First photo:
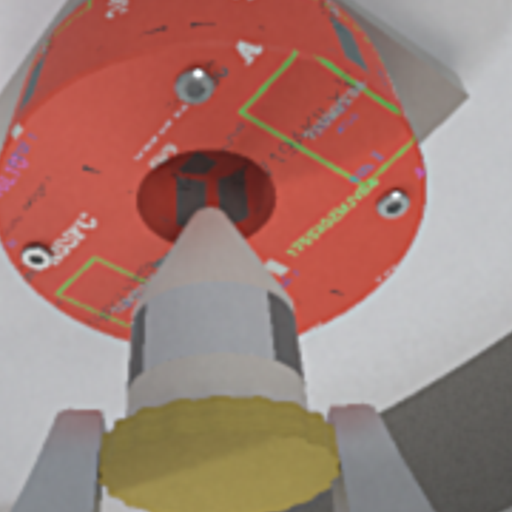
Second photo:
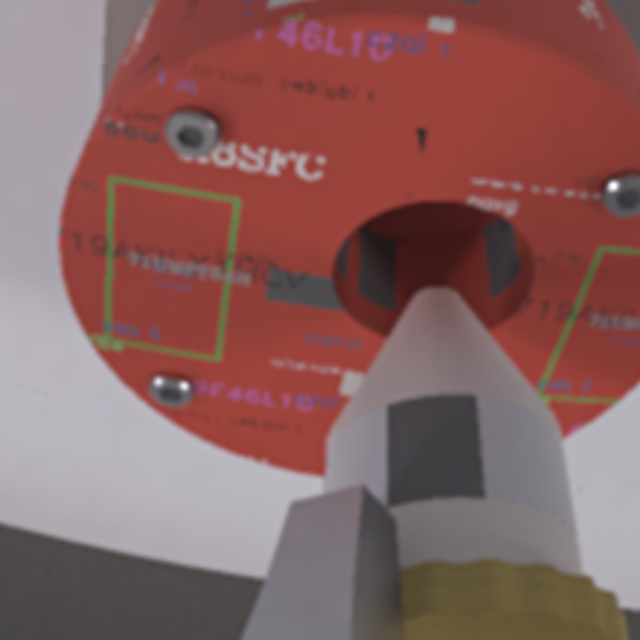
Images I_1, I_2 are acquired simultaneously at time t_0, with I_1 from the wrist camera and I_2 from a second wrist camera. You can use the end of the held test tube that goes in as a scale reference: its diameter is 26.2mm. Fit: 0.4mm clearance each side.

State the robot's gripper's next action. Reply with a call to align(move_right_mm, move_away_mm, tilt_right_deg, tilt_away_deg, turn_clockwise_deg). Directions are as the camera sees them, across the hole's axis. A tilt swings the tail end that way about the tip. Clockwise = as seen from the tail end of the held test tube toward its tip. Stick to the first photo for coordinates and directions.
align(-0.3, 0.0, 0, 0, 0)
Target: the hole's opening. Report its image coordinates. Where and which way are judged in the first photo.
(206, 202)
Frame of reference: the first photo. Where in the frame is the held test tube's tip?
(209, 220)
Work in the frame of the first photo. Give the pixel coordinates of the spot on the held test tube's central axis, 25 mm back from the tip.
(213, 327)
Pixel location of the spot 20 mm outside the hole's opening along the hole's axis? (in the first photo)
(209, 281)
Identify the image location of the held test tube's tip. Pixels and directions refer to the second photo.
(436, 305)
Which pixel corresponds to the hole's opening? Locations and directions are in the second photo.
(434, 277)
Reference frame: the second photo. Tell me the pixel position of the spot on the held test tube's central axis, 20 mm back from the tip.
(443, 426)
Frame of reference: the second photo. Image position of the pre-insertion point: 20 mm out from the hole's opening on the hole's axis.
(440, 392)
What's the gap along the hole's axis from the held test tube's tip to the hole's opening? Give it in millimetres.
4.9 mm
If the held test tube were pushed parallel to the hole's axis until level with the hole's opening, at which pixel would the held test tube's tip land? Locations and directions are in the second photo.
(435, 279)
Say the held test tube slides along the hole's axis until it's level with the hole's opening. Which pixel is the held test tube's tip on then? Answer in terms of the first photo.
(208, 202)
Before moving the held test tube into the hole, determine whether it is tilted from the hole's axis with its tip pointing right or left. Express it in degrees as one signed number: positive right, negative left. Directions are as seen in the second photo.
0
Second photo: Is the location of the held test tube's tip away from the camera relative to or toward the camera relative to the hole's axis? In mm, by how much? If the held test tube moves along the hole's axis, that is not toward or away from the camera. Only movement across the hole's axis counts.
0.3 mm away
